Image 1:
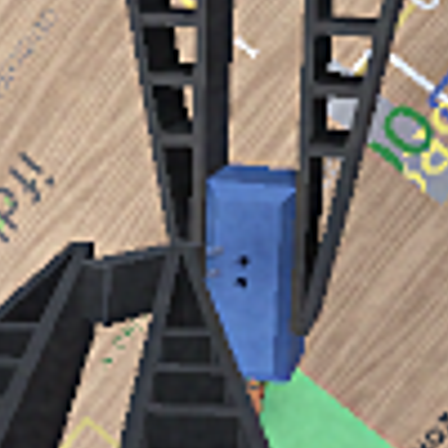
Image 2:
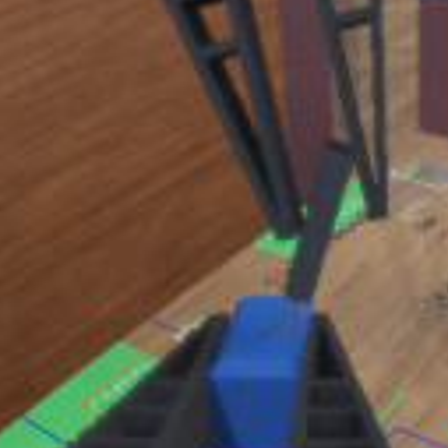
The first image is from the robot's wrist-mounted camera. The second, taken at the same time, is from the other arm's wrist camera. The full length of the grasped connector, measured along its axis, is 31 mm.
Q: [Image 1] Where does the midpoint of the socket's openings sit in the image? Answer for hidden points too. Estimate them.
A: [242, 273]
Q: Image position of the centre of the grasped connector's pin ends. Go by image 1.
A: [218, 262]
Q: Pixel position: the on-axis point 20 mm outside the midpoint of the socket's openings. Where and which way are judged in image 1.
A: [207, 314]
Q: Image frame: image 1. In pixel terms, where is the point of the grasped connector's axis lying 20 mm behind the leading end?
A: [143, 281]
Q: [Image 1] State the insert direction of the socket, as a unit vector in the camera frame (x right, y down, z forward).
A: [0.21, -0.28, 0.94]
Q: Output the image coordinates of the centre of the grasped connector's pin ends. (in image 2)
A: [287, 329]
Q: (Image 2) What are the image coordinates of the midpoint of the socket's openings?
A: [266, 328]
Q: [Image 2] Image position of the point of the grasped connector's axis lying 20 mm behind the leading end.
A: [320, 217]
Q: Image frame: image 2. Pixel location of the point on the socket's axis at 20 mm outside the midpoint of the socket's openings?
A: [261, 209]
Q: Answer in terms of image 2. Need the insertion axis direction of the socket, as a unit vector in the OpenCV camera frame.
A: [0.00, 0.91, 0.41]
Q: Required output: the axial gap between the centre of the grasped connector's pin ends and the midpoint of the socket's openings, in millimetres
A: 1
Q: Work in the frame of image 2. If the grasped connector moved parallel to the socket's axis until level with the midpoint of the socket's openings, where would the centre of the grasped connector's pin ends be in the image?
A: [287, 332]
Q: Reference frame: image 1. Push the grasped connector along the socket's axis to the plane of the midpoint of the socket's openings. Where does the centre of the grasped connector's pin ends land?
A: [219, 261]
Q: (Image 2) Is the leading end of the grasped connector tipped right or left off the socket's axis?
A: left
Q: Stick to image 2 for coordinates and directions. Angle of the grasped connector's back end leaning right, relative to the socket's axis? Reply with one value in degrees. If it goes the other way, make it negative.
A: +15.8
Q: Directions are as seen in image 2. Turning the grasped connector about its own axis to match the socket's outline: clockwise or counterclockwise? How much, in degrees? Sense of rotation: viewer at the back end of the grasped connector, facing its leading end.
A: Hard to tell from this view: probably between 29.0 deg clockwise and 6.0 deg counterclockwise. I'd look again from closer, or from another side.
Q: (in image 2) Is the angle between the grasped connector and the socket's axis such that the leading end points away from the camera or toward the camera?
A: away
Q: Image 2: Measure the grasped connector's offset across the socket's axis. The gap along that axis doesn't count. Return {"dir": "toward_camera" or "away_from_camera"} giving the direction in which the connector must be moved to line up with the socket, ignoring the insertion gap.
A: {"dir": "away_from_camera"}
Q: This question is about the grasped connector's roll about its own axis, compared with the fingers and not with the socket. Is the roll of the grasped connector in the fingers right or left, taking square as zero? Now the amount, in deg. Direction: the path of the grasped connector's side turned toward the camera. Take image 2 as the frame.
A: Unclear from this view: probably between 11.0 deg left and 23.0 deg right. I'd look again from closer, or from another side.
